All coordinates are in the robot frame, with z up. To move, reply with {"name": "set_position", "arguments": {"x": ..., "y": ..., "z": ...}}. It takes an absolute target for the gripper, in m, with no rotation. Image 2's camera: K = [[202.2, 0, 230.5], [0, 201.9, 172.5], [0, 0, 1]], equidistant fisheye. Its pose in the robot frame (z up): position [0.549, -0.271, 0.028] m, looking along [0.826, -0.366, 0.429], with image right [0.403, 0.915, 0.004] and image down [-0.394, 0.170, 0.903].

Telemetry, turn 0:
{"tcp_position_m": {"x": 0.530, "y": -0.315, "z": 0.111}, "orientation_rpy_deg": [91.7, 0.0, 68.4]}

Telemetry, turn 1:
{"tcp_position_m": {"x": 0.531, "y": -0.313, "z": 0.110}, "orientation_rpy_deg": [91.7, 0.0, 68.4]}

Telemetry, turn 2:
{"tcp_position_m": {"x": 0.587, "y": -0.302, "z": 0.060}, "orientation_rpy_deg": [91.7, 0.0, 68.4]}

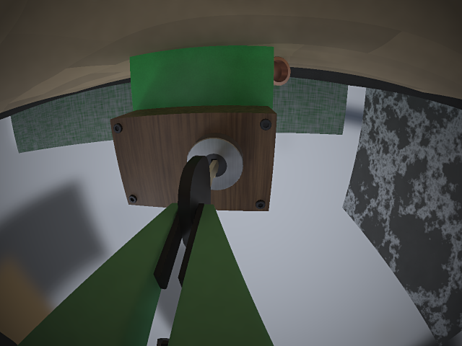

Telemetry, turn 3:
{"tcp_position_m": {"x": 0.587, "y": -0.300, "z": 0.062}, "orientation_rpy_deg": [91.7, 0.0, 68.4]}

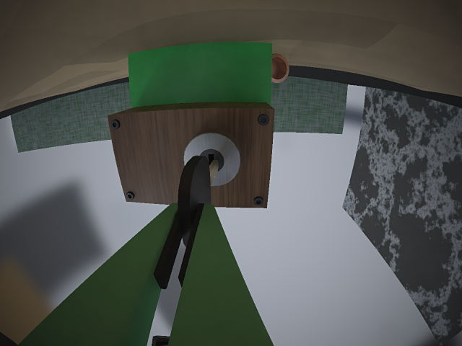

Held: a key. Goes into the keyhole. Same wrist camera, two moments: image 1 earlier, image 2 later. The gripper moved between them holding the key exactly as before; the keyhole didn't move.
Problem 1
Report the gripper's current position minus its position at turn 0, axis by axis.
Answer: {"x": 0.057, "y": 0.015, "z": -0.049}

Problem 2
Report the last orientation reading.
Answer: [91.7, 0.0, 68.4]

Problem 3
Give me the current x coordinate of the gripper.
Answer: 0.587

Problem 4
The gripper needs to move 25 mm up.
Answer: {"name": "set_position", "arguments": {"x": 0.587, "y": -0.300, "z": 0.087}}
